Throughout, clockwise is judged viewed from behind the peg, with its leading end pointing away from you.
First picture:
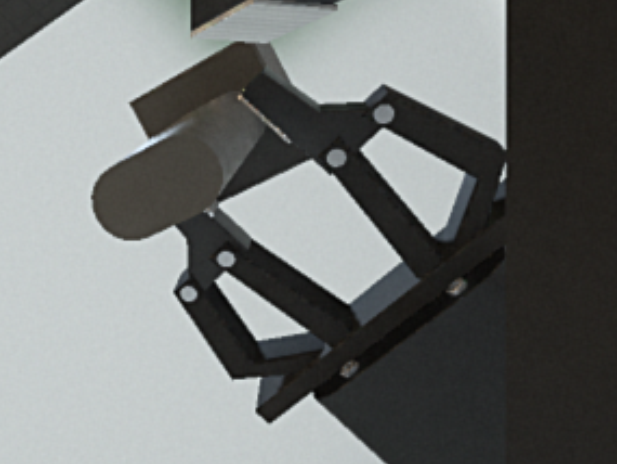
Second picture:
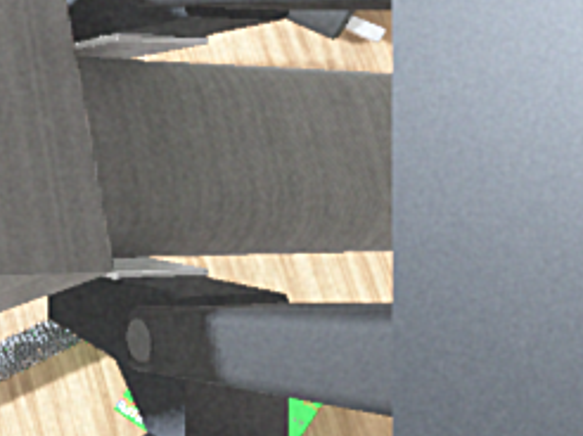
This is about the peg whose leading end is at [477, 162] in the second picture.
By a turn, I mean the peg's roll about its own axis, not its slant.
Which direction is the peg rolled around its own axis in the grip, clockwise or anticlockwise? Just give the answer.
Anticlockwise
